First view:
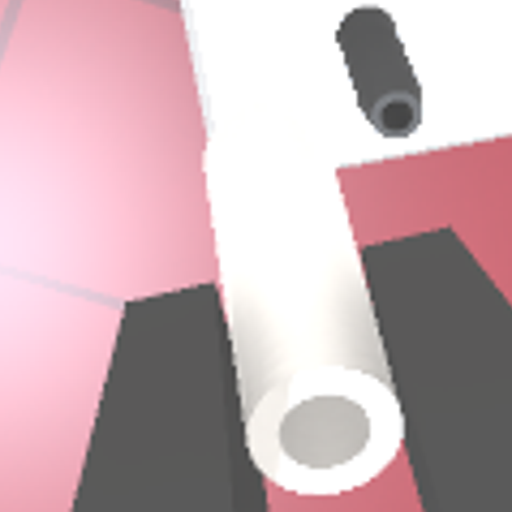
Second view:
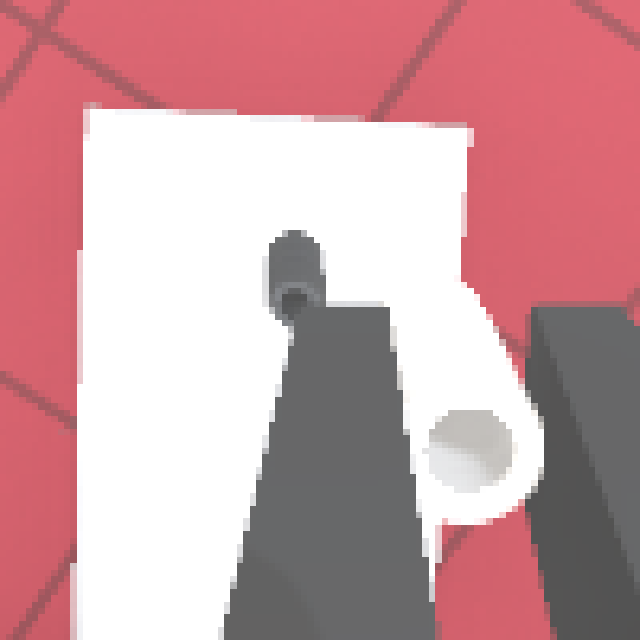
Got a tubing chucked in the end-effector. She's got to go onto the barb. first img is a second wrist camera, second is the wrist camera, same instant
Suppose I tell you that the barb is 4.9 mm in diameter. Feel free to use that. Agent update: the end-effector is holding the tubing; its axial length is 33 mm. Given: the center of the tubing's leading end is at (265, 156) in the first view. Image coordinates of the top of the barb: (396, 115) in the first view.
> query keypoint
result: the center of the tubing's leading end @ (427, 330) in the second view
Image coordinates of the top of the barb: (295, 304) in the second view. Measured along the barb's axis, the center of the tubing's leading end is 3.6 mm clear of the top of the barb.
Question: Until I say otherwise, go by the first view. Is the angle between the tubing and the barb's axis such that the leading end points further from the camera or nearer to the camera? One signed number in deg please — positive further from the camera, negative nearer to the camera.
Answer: -3
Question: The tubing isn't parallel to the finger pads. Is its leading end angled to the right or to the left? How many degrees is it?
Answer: 0°
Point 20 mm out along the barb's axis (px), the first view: (445, 246)
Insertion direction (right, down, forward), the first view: [-0.04, -0.48, 0.88]
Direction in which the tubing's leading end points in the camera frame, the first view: [-0.04, -0.52, 0.85]
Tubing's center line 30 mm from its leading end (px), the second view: (464, 437)
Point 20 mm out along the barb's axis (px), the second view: (295, 379)
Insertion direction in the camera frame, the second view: [0.00, -0.24, 0.97]
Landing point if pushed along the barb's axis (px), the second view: (424, 318)
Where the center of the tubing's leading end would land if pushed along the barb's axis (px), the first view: (261, 134)
